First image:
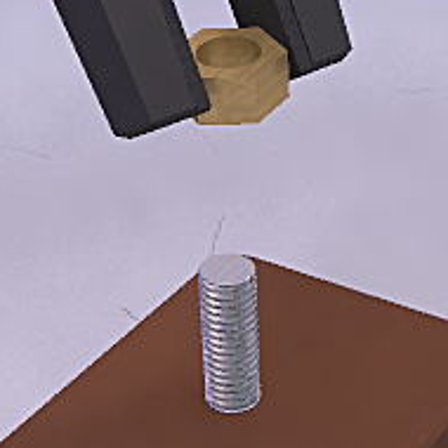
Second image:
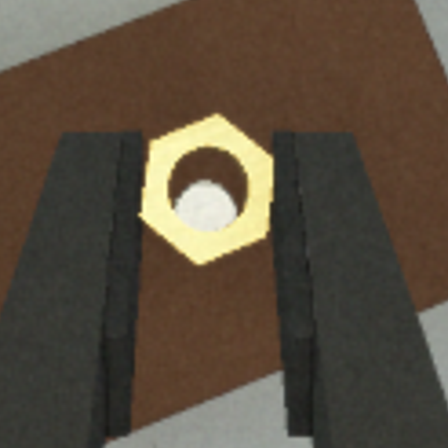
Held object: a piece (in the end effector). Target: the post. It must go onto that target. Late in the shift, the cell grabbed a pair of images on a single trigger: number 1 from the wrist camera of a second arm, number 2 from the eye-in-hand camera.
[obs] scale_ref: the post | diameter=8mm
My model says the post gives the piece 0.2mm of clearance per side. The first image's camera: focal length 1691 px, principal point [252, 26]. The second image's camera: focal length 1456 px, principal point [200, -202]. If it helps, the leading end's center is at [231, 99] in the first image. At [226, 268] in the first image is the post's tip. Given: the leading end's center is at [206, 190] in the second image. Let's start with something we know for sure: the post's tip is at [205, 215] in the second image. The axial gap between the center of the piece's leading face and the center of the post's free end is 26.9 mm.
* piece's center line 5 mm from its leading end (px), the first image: [229, 64]
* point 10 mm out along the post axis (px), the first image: [223, 204]
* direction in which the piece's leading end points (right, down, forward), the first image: [0.04, 0.88, 0.47]
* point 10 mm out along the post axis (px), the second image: [205, 217]
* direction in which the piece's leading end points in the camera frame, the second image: [-0.03, 0.29, 0.96]
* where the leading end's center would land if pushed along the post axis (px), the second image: [205, 189]
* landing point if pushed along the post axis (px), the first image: [239, 278]
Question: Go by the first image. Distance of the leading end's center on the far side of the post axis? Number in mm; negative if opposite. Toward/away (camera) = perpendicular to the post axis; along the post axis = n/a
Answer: -2.6
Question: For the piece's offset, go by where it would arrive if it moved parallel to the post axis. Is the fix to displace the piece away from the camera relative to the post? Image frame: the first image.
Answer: Yes
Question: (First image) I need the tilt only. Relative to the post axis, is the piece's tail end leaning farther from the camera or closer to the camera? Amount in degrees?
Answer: 3° closer
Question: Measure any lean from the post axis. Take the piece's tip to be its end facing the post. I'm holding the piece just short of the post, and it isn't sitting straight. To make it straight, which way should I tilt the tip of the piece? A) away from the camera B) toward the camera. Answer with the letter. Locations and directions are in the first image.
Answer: B
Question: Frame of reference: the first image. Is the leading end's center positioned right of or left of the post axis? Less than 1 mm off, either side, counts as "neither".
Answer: right
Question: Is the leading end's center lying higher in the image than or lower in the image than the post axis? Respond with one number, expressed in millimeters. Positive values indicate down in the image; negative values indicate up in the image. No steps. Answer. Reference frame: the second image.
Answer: -3.0
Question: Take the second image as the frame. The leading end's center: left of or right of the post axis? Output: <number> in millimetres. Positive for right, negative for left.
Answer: +0.1
